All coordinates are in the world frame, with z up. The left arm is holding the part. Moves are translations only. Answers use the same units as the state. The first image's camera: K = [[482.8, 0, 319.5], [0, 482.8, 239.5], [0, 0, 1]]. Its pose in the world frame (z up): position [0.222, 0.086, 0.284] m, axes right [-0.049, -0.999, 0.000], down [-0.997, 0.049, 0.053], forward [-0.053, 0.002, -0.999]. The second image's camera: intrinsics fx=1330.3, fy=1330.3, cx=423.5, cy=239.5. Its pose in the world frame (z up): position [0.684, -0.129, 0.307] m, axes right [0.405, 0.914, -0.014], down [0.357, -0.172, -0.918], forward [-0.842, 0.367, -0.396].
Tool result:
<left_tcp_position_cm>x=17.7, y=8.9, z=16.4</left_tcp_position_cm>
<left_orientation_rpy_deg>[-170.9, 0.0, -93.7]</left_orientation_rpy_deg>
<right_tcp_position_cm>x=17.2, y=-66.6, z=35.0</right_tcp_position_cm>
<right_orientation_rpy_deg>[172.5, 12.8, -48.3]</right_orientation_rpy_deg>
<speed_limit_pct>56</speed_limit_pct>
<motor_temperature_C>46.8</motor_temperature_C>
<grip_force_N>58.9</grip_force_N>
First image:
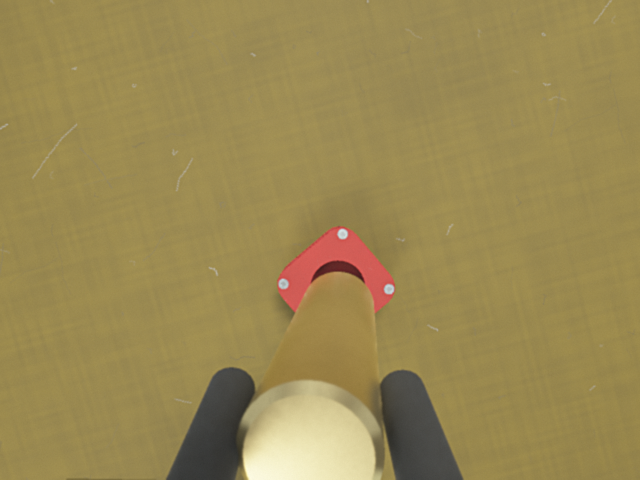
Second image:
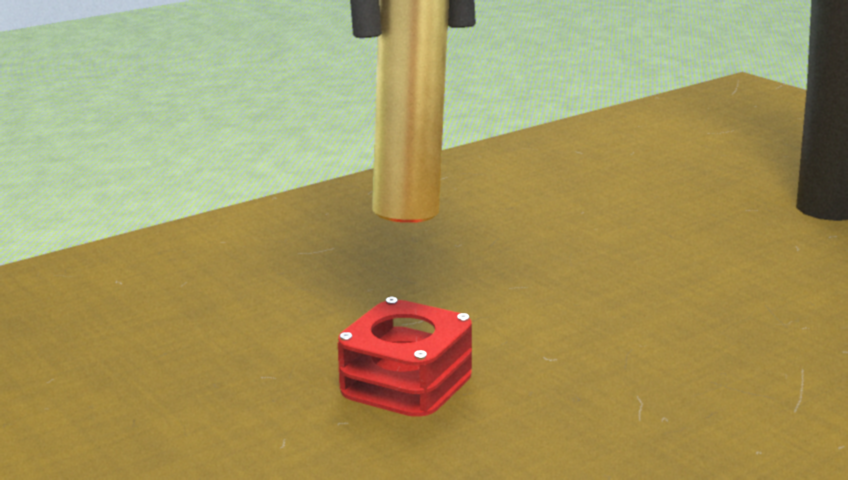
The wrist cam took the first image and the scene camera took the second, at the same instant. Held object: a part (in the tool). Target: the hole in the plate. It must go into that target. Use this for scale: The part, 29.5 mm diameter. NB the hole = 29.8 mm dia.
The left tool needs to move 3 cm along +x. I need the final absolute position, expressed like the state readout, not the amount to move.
x=20.7, y=8.9, z=16.4
